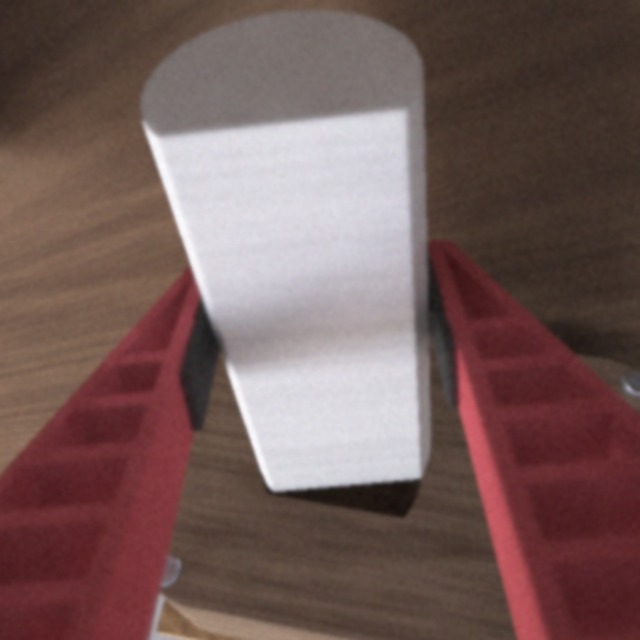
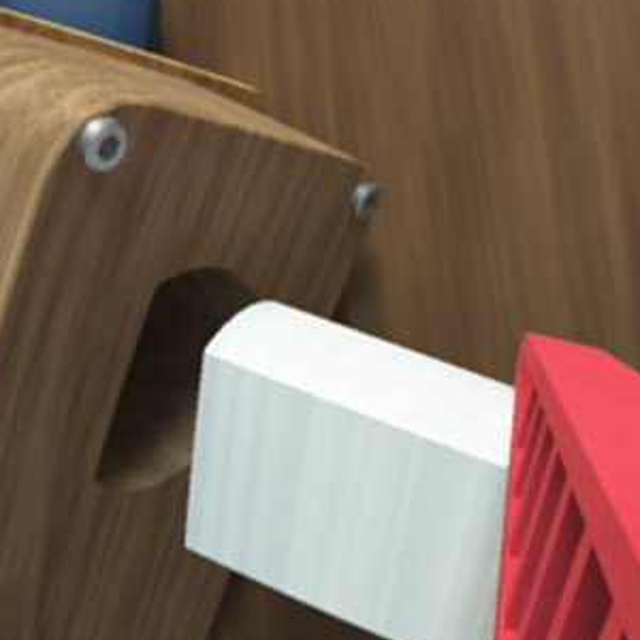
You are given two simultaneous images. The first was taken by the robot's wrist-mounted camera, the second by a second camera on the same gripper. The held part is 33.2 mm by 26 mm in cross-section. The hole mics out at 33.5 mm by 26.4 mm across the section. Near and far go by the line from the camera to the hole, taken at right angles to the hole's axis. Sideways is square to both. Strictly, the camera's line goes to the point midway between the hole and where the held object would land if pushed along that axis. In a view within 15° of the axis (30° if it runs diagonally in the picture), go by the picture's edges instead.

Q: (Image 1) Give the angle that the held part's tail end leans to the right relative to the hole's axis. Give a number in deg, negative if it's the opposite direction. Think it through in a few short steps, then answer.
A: Tip at (343, 437)
50 mm back along its center line: (312, 259)
If it were straight, that would be at (349, 314)
The difference has a component of 41.1 px to the left
At about 7.06 px/mm, that's 41.1 / 7.06 = 5.8 mm
Its tail end leans asin(5.8 / 50) = 7° that way, so its tip points to the right
Final answer: -7
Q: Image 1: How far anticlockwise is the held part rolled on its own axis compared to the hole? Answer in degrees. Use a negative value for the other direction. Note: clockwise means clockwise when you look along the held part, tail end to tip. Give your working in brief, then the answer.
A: Across its tip, its midline runs from (259, 445) to (429, 429)
Matched to the hole, that would run from (261, 428) to (429, 447)
So it's rolled about 13° anticlockwise
Final answer: +13
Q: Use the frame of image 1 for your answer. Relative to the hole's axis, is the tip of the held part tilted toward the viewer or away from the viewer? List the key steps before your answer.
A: Tip at (343, 437)
50 mm back along its center line: (312, 259)
If it were straight, that would be at (349, 314)
The difference has a component of 57.7 px away from the viewer
At about 6.14 px/mm, that's 57.7 / 6.14 = 9.4 mm
Its tail end leans asin(9.4 / 50) = 11° that way, so its tip points toward the viewer
Final answer: Toward
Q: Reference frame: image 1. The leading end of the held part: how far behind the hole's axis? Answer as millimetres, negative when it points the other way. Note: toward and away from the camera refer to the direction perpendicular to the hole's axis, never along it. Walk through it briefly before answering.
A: Image 1: tip at (343, 437), hole at (342, 457)
Image 2: tip at (235, 426), hole at (173, 382)
Let g be the gap along the axis, d the offset away from image 1's camera, and s the offset to the right in image 1
s ≈ 0.1 mm
In image 1 it looks 3.7 mm out along the axis: 0.3 g + 0.95 d = 3.7
In image 2 it looks 9.7 mm out along the axis: 0.81 g + 0.5 d + 0.31 s = 9.7
Solving: g = 11.8 mm, d = 0.2 mm
Final answer: +0.2
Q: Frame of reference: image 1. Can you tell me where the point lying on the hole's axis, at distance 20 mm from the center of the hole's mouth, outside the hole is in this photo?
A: (343, 423)
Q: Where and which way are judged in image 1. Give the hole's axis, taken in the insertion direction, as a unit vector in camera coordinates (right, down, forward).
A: [0.01, 0.60, 0.80]
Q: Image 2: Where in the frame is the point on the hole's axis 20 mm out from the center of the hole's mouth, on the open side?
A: (280, 458)
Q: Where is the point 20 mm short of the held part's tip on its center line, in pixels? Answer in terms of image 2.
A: (374, 483)
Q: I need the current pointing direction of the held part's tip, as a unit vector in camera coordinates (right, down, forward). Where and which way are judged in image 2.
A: [-0.93, -0.34, 0.18]
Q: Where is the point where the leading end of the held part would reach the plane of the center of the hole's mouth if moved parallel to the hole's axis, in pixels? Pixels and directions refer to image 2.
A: (173, 382)
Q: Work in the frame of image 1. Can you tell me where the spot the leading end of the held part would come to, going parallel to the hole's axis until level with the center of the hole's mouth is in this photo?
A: (342, 457)
